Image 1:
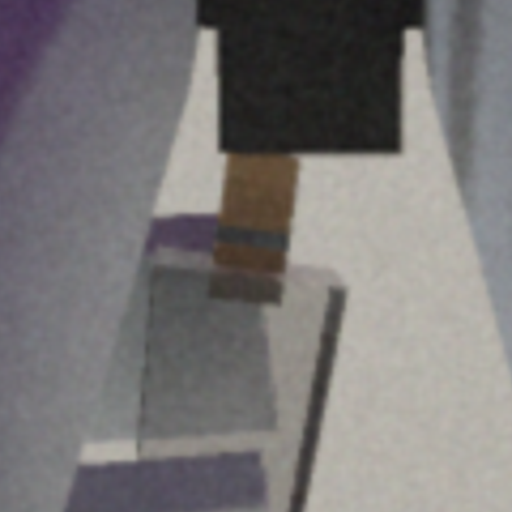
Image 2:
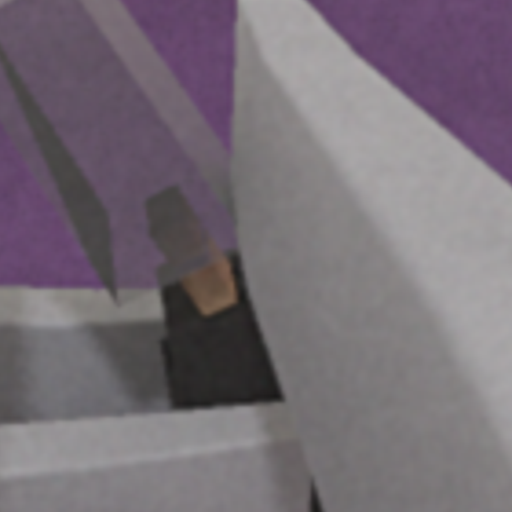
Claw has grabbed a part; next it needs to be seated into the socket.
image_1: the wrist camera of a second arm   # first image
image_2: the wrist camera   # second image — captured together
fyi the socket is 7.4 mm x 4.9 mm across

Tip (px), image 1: (263, 153)
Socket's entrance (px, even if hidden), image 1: (309, 130)
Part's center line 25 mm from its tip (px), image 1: (226, 424)
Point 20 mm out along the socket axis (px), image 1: (308, 331)
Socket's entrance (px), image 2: (216, 287)
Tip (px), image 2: (218, 290)
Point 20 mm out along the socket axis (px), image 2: (185, 135)
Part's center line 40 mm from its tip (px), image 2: (34, 18)
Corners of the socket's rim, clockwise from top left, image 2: (192, 276), (233, 266), (242, 300), (199, 309)
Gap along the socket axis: 2 mm
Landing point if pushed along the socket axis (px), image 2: (221, 306)
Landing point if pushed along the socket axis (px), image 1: (263, 130)
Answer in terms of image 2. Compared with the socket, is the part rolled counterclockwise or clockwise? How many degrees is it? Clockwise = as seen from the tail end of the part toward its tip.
Clockwise, 3 degrees
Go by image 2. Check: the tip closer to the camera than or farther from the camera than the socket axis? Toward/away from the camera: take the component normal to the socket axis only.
Closer
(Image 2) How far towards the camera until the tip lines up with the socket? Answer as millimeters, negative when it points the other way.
-4
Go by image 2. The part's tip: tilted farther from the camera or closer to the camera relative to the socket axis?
Farther
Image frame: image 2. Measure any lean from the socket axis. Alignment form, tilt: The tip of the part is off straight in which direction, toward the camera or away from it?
The tip is off straight by 8° away from the camera.
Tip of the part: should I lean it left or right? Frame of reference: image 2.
Left.
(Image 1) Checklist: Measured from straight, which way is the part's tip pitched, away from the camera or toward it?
The tip is pitched 18° away from the camera.
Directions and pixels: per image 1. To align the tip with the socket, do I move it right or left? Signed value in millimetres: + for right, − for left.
4
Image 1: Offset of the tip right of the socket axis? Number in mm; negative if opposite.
-4
